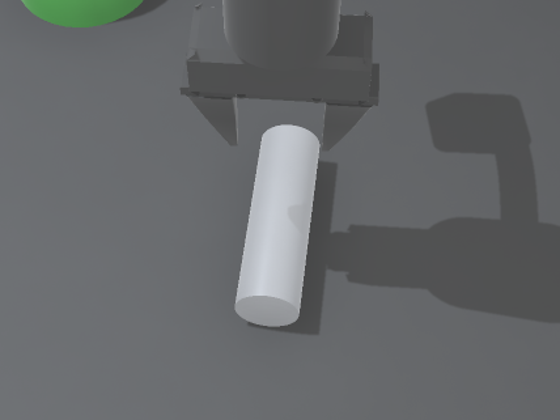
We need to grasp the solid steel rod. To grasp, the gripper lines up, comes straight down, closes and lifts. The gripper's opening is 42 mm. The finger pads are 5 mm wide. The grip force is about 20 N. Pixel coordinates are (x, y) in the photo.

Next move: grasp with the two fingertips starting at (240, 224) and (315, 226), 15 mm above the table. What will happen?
It's held firmly, and lifts cleanly.
